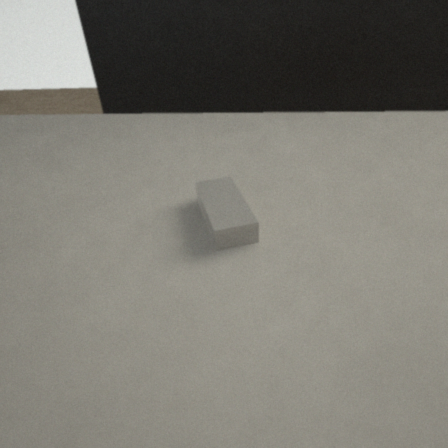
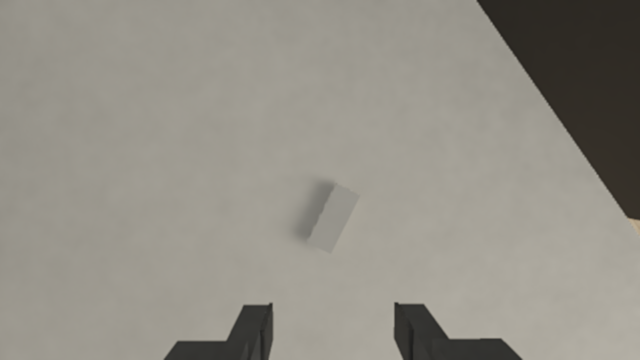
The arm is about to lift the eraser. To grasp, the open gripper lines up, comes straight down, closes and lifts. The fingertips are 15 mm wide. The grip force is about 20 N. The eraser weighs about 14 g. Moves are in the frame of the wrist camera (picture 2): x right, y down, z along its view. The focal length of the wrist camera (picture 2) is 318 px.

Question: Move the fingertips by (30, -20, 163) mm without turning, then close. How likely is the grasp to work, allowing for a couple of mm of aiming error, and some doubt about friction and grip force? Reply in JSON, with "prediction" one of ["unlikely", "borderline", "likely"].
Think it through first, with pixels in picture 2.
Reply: Open fingertips: (333, 217) and (384, 217)
Their height above the table: 8 mm
Way in: a finger hits the eraser at (332, 226).
Answer: {"prediction": "unlikely"}

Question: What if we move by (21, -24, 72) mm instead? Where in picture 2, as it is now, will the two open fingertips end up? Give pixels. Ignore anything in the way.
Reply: (325, 228) and (401, 228)

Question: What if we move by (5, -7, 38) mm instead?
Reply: (293, 273) and (385, 272)
